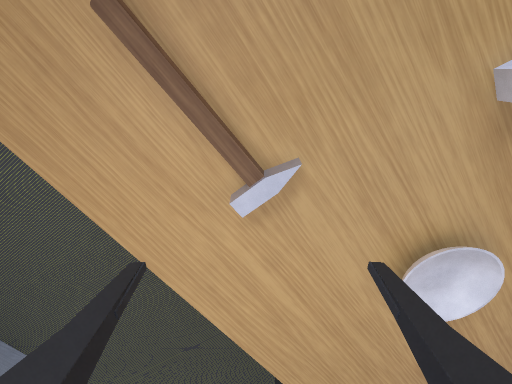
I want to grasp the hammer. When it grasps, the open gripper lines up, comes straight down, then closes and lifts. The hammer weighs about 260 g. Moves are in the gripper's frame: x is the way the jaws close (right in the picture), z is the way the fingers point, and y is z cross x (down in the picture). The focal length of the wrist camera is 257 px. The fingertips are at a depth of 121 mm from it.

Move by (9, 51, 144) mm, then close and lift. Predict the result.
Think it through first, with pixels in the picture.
Open fingertips: (216, 209) and (314, 209)
Their height above the table: 15 mm
Way in: clear.
The fingers overlap it by 6 mm from their tips.
They meet a corner or a slope.
That's too steep for friction to hold.
Answer: It slips out as the fingers close.

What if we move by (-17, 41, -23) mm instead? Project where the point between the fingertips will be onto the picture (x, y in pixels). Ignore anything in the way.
(220, 370)

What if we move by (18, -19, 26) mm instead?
(291, 203)

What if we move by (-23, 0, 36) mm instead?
(217, 223)

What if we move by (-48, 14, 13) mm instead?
(168, 267)
